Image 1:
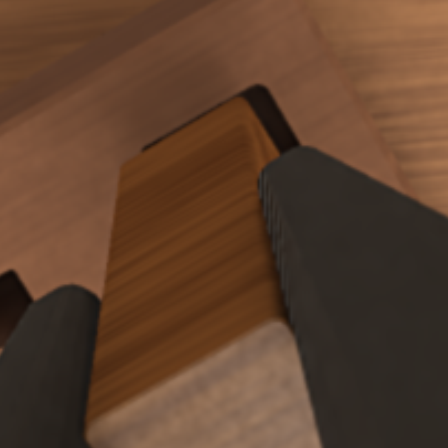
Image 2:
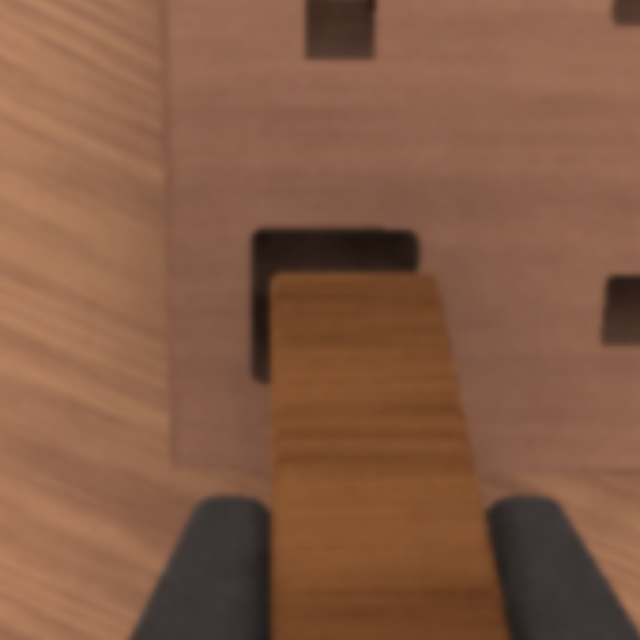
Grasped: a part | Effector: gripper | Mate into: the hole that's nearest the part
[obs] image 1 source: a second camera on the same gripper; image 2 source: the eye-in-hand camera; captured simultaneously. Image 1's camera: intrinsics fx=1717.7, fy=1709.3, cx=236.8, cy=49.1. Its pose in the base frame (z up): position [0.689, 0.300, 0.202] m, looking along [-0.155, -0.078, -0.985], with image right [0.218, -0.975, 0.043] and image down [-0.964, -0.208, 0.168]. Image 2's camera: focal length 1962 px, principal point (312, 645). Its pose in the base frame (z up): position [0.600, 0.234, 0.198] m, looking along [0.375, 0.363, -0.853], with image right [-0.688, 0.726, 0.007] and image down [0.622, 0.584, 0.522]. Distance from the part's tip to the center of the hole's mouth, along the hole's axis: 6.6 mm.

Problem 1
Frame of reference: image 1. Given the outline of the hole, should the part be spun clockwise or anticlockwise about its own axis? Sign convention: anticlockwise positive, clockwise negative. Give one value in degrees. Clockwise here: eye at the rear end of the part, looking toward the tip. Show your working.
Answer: Across its tip, its midline runs from (154, 227) to (279, 153)
Matched to the hole, that would run from (153, 226) to (280, 154)
So it's rolled about 1° anticlockwise
Answer: -1
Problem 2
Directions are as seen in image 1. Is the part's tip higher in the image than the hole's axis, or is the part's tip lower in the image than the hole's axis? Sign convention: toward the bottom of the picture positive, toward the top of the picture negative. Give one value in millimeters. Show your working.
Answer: Tip at (216, 190), hole at (235, 177)
Gap along the axis ≈ 6.6 mm
Pushed straight in, it lands at (214, 175)
Its miss has a component of 2.6 px toward the top of the picture
Scale that way ≈ 9.16 px/mm
Offset = 2.6 / 9.16 = 0.3 mm
Answer: -0.3
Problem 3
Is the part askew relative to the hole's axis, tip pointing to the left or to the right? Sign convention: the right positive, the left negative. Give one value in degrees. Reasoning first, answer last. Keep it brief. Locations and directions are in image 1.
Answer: Tip at (216, 190)
50 mm back along its center line: (231, 364)
If it were straight, that would be at (237, 360)
The difference has a component of 6.3 px to the left
At about 13.64 px/mm, that's 6.3 / 13.64 = 0.5 mm
Its rear end leans asin(0.5 / 50) = 1° that way, so its tip points to the right
Answer: 1
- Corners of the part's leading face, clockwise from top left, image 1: (115, 167), (241, 92), (316, 214), (191, 286)
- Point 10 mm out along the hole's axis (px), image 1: (239, 201)
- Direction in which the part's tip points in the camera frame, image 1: [-0.03, -0.18, 0.98]
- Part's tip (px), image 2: (353, 349)
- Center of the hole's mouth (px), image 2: (333, 308)
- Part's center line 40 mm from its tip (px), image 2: (373, 562)
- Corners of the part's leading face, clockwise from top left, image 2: (271, 272), (438, 271), (433, 423), (272, 425)
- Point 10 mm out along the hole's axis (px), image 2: (335, 350)
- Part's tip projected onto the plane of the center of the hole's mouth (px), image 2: (352, 322)
